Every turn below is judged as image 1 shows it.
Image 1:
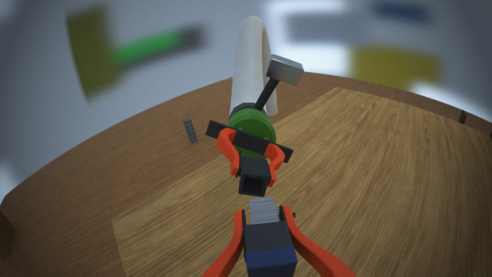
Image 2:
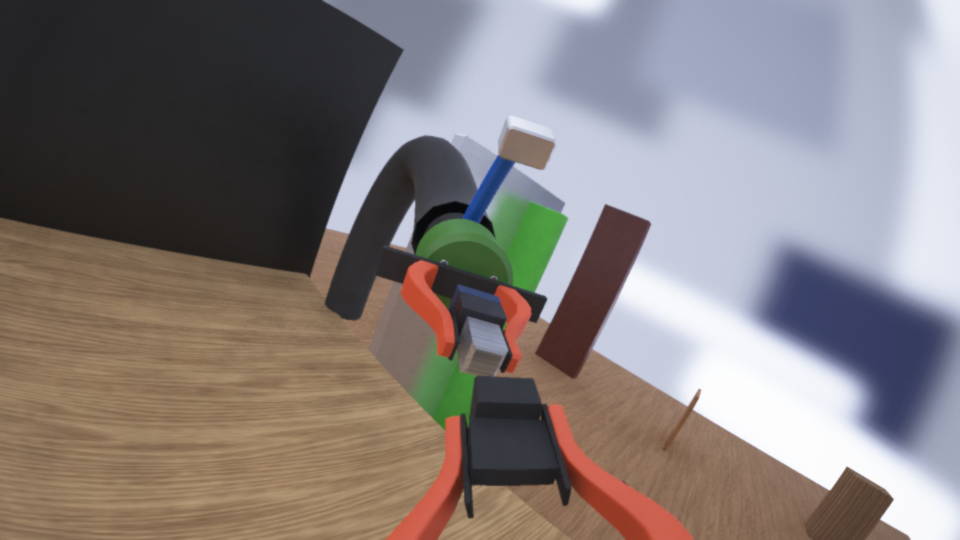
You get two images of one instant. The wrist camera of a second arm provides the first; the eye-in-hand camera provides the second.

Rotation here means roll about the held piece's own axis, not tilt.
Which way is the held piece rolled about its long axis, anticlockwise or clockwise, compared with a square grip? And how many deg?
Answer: 12° anticlockwise
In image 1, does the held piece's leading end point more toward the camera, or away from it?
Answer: toward
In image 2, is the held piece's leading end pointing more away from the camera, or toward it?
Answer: away
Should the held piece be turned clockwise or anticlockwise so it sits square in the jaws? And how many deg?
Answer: 12° clockwise
